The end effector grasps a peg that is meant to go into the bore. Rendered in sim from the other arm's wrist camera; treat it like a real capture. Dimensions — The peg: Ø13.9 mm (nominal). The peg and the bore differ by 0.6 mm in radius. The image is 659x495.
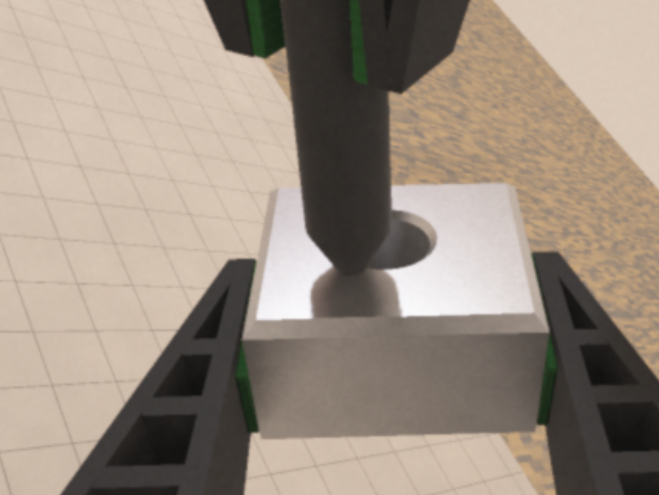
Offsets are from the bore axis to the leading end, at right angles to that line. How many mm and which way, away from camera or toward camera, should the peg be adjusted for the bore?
7.4 mm away from the camera.
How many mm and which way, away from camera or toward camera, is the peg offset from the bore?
7.4 mm toward the camera.
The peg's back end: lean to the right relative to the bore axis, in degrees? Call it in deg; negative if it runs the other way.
0.0
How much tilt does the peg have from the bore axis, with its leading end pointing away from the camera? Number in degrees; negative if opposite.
0.0
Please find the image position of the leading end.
(351, 265)
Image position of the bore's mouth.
(386, 238)
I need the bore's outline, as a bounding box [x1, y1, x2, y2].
[343, 213, 429, 265]
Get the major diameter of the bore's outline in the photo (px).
87
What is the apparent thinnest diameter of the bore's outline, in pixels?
51
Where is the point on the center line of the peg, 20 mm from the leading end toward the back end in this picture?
(344, 160)
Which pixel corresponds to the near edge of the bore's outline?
(388, 265)
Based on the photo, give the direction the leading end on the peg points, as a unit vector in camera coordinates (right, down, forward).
[0.00, 0.77, 0.64]
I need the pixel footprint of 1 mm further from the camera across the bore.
3.4
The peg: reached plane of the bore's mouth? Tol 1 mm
Yes
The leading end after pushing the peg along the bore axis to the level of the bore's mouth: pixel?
(351, 266)
